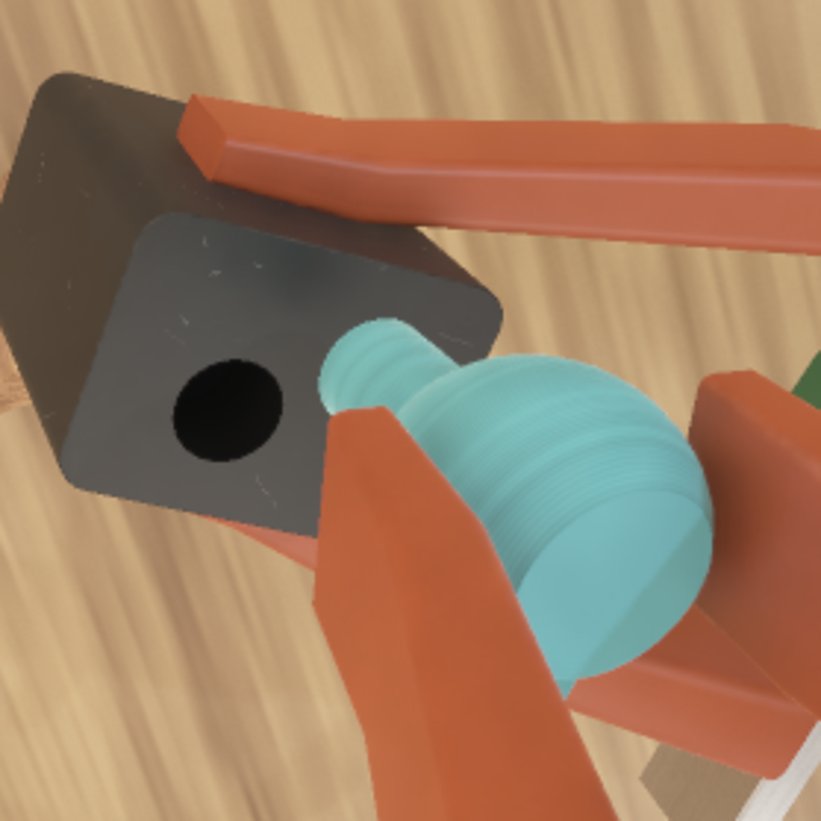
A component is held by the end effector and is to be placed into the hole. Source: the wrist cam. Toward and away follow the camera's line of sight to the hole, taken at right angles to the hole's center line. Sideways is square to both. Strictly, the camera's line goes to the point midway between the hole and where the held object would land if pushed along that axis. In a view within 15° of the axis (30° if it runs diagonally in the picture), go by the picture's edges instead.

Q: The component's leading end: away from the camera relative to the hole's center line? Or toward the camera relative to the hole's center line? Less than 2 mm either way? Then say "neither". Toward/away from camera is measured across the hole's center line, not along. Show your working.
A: Leading end at (369, 369), hole at (228, 411)
Gap along the axis ≈ 10.1 mm
Pushed straight in, it lands at (331, 326)
Its miss has a component of 5.9 px toward the camera
Scale that way ≈ 8.83 px/mm
Offset = 5.9 / 8.83 = 0.7 mm
Final answer: neither
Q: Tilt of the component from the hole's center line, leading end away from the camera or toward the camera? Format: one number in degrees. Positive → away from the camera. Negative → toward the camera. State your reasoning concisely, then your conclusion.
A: If it were straight, the component would be seen about 33° from end-on
It's seen about 41° from end-on
Its tail end leans 41 - 33 = 8° away from the camera, so its leading end points toward the camera
Final answer: -8
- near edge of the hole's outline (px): (197, 372)
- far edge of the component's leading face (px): (392, 403)
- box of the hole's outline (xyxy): [172, 359, 283, 461]
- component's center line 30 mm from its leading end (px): (564, 545)
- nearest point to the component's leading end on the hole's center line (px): (259, 458)
